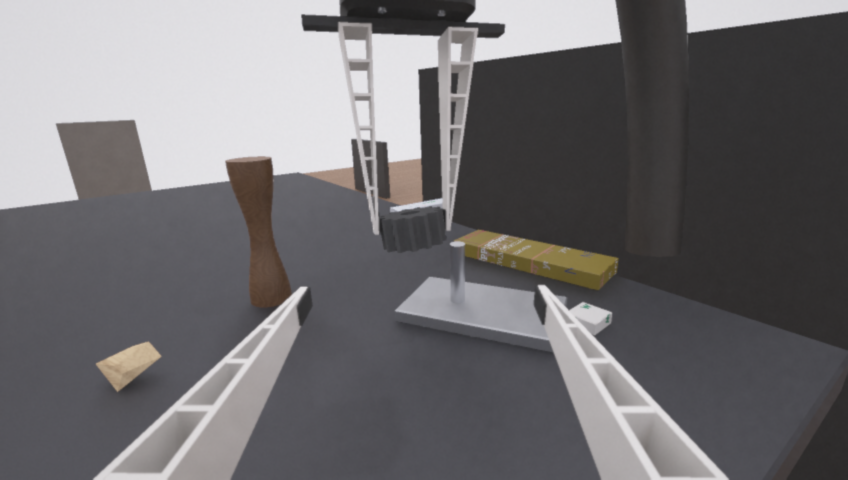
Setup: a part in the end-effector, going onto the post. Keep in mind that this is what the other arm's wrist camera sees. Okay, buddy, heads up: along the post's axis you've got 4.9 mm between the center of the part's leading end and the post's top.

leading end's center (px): (415, 243)
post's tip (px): (457, 243)
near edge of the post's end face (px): (457, 246)
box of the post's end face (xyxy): [449, 241, 464, 246]
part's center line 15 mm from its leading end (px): (411, 222)
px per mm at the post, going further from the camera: 0.5
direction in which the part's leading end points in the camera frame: [0.15, 0.96, 0.22]
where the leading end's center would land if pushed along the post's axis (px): (415, 250)

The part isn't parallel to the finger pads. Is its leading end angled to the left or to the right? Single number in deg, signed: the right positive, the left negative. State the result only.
8

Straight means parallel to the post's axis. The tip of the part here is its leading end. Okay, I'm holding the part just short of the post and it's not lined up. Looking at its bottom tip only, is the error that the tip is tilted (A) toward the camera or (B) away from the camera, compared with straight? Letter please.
A

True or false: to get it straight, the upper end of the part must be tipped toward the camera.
True

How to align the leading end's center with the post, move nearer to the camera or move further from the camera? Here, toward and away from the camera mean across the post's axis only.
further

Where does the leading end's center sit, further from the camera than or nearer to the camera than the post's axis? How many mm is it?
11.6 mm nearer

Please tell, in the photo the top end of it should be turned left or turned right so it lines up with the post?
right

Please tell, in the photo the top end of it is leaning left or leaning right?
left
